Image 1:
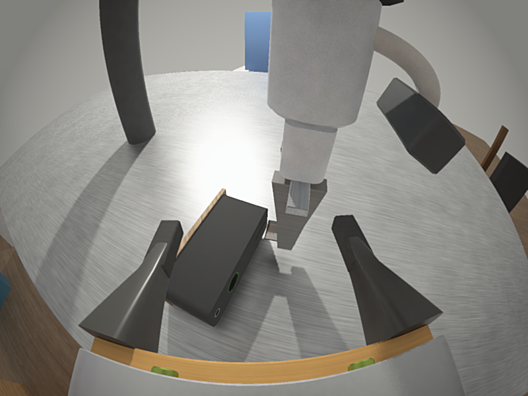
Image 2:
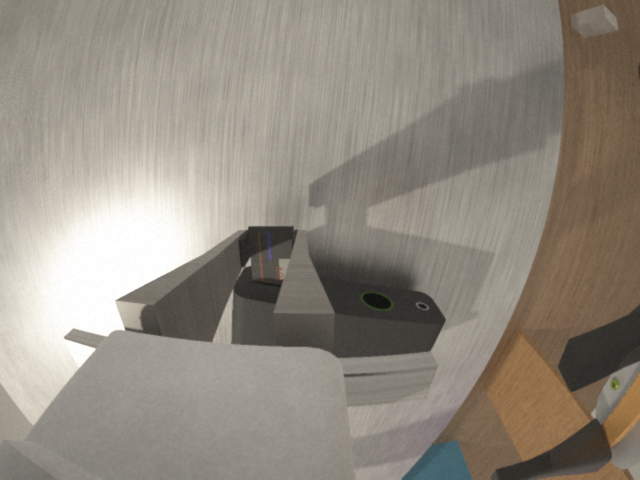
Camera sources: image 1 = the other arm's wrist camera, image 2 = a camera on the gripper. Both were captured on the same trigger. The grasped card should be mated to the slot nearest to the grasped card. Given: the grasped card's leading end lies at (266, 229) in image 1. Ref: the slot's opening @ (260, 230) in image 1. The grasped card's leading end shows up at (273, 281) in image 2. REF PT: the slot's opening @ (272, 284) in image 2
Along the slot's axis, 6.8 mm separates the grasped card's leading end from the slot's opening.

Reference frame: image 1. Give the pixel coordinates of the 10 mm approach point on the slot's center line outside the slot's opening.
(269, 233)

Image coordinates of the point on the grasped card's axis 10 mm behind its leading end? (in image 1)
(275, 230)

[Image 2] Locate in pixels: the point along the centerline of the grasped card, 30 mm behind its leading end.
(270, 229)

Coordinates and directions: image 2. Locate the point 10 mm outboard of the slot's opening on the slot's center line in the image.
(274, 269)

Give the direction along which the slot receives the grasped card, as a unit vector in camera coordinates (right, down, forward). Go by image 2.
[-0.18, 0.92, 0.34]

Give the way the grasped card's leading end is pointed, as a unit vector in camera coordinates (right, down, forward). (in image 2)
[0.00, 0.95, 0.33]

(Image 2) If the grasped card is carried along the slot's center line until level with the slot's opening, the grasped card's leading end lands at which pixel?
(272, 291)

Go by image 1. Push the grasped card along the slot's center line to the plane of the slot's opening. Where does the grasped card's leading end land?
(260, 227)

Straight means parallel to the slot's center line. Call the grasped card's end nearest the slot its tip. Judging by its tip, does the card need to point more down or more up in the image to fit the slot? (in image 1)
up

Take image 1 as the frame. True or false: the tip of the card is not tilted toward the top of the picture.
True

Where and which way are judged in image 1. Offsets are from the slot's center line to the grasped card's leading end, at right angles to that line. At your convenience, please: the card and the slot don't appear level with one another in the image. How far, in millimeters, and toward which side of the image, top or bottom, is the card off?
Toward the top, 3.3 mm

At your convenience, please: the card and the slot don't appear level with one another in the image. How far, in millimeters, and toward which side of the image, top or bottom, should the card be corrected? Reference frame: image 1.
Toward the bottom, 3.3 mm

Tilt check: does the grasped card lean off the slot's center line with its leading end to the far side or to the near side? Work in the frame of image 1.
Near side

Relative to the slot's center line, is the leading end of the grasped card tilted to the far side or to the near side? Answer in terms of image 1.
Near side

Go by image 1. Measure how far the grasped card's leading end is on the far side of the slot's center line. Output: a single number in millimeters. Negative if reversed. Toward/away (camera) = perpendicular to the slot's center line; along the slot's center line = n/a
-7.0

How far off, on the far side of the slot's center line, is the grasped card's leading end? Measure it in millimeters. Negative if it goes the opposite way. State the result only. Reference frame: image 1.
-7.0
